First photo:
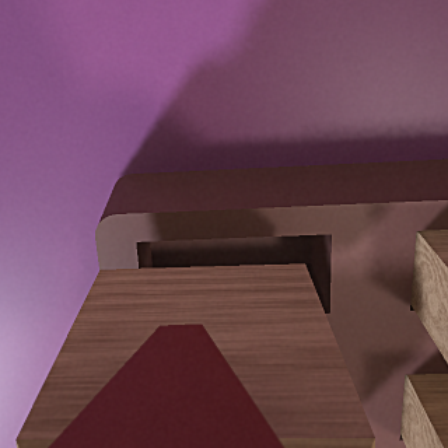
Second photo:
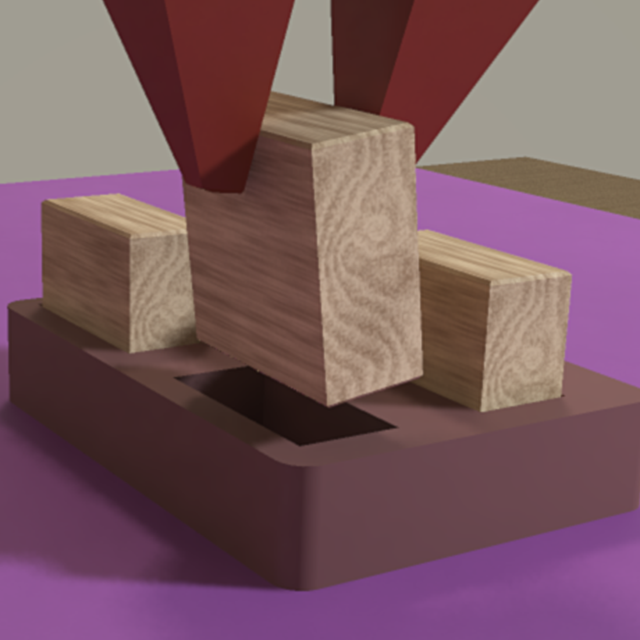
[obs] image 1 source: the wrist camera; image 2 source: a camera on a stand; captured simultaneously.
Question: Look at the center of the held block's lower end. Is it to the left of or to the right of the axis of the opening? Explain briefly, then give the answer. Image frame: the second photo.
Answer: Leading end at [304, 359], opening at [280, 401]
Gap along the axis ≈ 9.5 mm
Pushed straight in, it lands at [302, 412]
Its miss has a component of 22.2 px right
Scale that way ≈ 5.73 px/mm
Offset = 22.2 / 5.73 = 3.9 mm
Final answer: right
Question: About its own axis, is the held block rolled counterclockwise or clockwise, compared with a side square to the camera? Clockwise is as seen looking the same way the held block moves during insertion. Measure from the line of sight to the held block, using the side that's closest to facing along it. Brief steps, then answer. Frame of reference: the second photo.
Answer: Across its leading end, its midline runs from [261, 372] to [346, 346]
Square to the camera, that would run from [253, 363] to [356, 356]
So it's rolled about 33° counterclockwise
Final answer: counterclockwise
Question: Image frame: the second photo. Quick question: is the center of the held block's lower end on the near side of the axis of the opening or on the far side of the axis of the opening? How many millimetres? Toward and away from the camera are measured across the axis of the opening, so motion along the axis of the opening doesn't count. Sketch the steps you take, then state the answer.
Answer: The second photo: leading end at [304, 359], opening at [280, 401]
The first photo: leading end at [203, 308], opening at [234, 278]
Let g be the gap along the axis, d the offset away from the second photo's camera, and s the offset to the right in the second photo
s ≈ 3.9 mm
In the second photo it looks 7.3 mm out along the axis: 0.95 g + 0.31 d = 7.3
In the first photo it looks -6.9 mm across the axis (right is positive): 0.8 d - 0.6 s = -6.9
Solving: g = 9.5 mm, d = -5.7 mm
Final answer: near side, 5.7 mm
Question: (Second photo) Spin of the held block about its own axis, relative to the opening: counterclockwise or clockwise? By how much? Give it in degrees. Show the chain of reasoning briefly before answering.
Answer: Across its leading end, its midline runs from [261, 372] to [346, 346]
Matched to the opening, that would run from [261, 372] to [346, 346]
So it's rolled about 0°
Final answer: 0 degrees
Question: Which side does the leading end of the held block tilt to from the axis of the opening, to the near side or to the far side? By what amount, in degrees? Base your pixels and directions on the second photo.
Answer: far side, 5 degrees
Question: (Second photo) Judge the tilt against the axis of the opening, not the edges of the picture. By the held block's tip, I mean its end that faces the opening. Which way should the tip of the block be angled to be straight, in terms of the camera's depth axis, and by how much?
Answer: Toward the camera, 5°
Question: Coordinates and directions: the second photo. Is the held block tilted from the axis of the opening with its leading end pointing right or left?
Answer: right
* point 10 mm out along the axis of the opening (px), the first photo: [237, 309]
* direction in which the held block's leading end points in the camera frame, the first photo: [0.06, -0.15, 0.99]
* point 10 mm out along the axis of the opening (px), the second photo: [282, 346]
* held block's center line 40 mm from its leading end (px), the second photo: [289, 128]
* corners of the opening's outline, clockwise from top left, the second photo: [172, 377], [265, 363], [399, 427], [299, 446]
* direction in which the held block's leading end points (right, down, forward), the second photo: [0.08, 0.93, 0.37]
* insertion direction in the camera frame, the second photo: [-0.02, 0.96, 0.30]
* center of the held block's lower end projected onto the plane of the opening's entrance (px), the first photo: [203, 279]
